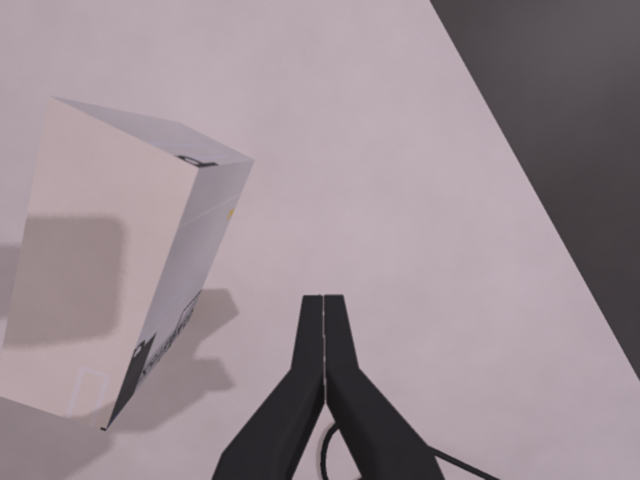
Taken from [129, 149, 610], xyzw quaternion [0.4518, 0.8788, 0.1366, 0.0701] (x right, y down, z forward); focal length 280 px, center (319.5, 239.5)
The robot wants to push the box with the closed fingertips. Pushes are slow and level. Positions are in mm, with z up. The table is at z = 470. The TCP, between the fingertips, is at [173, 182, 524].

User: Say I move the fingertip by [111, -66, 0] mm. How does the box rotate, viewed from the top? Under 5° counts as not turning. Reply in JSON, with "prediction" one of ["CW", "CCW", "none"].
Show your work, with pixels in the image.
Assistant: The push goes from [323, 314] to [32, 426].
In the image, it goes mostly left.
The center of mass is at [146, 256]. Projected to the push's height, it's at [109, 279].
The push's line passes below the center of mass.
Pushing left, below the center of mass, turns it clockwise.
Answer: {"prediction": "CW"}

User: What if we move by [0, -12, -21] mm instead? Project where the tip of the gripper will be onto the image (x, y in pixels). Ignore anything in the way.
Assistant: [298, 271]

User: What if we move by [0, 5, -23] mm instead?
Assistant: [332, 291]

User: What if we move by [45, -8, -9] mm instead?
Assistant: [244, 368]

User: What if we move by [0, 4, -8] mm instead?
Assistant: [331, 307]

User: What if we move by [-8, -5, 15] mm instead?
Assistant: [326, 316]

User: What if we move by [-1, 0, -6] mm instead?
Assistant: [325, 302]
